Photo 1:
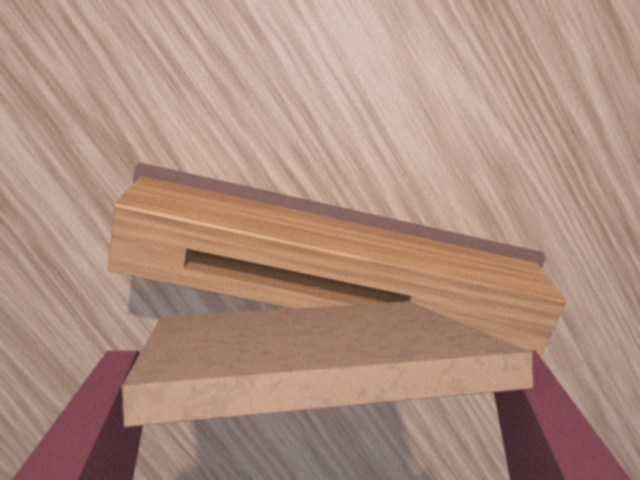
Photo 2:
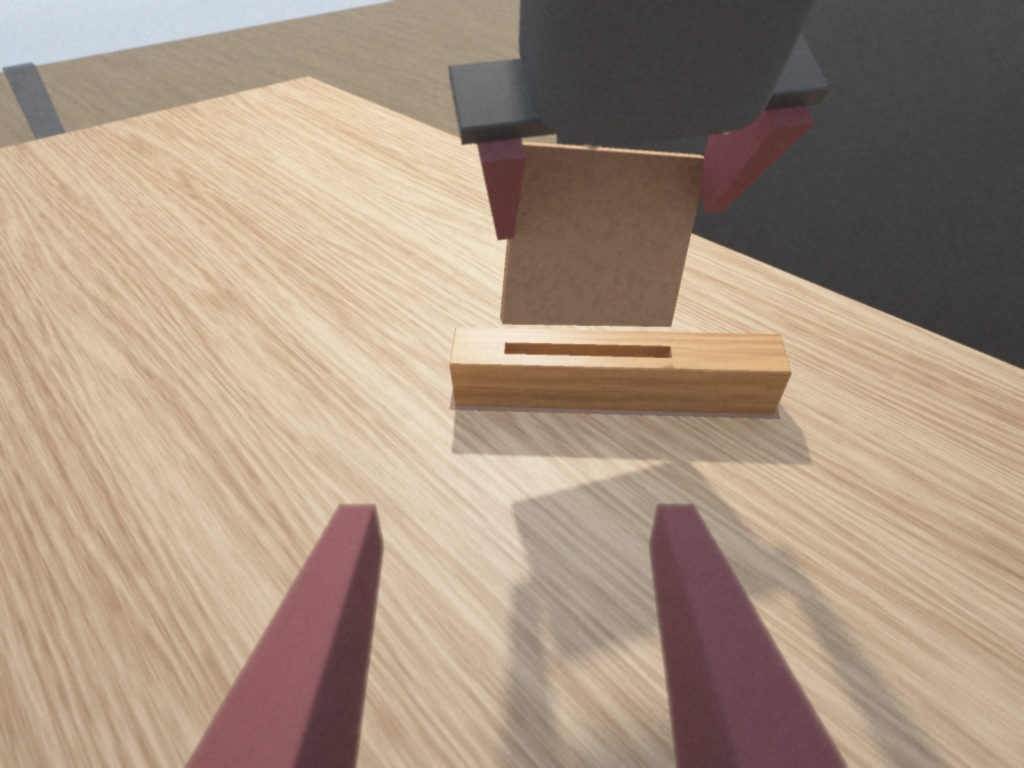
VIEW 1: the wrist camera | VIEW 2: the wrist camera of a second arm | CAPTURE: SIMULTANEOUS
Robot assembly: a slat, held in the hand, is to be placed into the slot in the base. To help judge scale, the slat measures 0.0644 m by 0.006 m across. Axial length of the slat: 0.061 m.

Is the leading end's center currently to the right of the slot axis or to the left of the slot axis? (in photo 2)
left
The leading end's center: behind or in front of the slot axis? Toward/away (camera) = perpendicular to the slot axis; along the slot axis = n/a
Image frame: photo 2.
in front
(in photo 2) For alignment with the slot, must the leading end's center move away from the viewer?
yes
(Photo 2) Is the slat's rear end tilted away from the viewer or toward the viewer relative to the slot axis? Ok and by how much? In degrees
23° away
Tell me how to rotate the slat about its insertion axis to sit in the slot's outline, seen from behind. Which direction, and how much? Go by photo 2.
Clockwise, 13 degrees
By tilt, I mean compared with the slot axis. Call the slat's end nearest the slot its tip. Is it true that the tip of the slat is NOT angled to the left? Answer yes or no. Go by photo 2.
no
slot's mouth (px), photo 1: [298, 282]
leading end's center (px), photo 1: [290, 320]
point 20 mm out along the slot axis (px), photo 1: [296, 319]
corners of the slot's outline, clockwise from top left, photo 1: [186, 248], [412, 295], [405, 315], [183, 268]
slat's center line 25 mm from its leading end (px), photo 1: [305, 340]
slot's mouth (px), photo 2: [587, 350]
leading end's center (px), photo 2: [587, 323]
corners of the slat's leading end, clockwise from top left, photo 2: [499, 318], [665, 321], [671, 327], [502, 324]
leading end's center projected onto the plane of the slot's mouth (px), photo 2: [584, 354]
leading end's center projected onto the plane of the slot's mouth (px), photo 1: [293, 289]
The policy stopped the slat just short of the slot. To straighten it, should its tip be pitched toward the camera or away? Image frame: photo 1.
Its tip should be pitched toward the camera.
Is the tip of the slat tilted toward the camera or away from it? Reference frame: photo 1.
away
